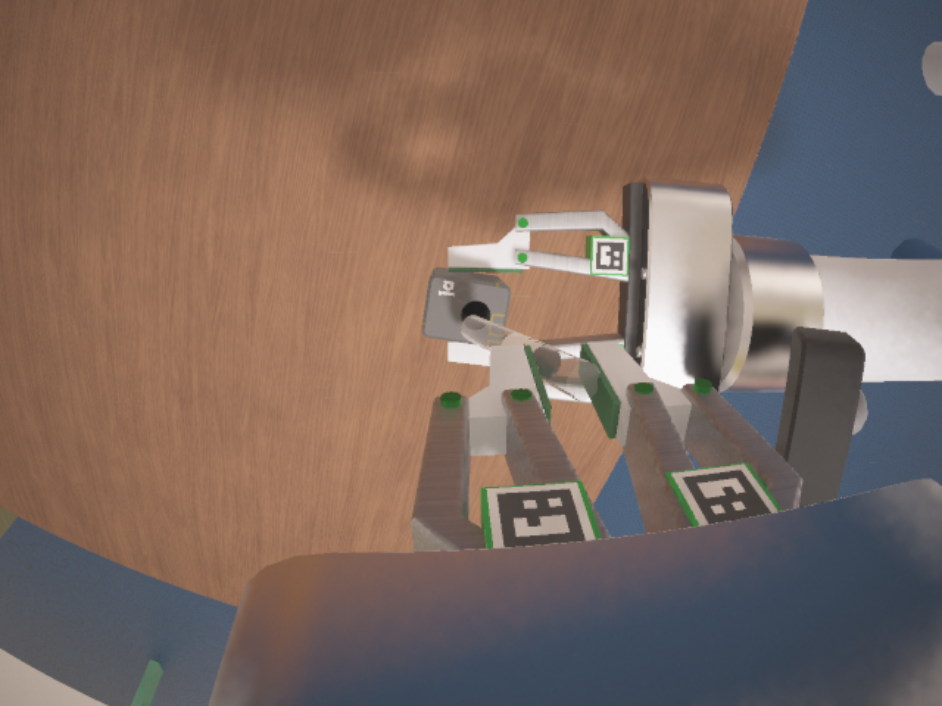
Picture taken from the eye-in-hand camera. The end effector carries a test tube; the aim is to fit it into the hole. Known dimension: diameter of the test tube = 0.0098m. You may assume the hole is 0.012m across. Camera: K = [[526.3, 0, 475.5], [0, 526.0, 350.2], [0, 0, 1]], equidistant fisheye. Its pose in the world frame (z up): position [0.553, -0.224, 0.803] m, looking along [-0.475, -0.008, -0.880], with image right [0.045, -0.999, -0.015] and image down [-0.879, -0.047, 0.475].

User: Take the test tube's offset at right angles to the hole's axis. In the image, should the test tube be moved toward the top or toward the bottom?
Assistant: Top

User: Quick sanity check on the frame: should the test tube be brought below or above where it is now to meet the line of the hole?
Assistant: Above

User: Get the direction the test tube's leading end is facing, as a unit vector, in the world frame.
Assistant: [-0.28, 0.33, -0.90]

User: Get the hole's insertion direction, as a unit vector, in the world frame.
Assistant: [-0.27, 0.05, -0.96]

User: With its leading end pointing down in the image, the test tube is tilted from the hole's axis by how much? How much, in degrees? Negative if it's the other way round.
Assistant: 1

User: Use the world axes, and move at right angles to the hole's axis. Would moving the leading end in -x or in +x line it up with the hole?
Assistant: +x

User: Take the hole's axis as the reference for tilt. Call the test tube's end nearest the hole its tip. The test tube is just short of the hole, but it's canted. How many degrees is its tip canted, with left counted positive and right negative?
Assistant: +16°

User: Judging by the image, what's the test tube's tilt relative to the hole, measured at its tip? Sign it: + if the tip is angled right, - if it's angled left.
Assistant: -16°

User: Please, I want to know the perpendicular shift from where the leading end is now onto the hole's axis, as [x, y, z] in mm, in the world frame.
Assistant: [3.3, -1.8, -1.0]

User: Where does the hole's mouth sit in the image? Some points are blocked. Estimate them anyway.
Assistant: (475, 315)

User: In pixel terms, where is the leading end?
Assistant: (471, 327)

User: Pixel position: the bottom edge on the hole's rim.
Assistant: (475, 330)

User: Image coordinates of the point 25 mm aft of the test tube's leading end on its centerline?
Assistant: (495, 338)

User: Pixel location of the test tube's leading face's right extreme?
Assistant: (482, 327)

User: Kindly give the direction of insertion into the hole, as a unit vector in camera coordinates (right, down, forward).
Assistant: [-0.05, -0.22, 0.97]

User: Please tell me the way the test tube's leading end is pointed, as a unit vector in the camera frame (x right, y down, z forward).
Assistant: [-0.33, -0.19, 0.92]

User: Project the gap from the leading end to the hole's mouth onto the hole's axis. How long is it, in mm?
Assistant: Unclear from nearly end-on: about 3 to 26 mm. A look from the side would settle it.

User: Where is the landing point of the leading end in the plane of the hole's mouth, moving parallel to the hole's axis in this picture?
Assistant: (470, 323)

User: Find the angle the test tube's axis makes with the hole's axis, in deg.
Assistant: 16°
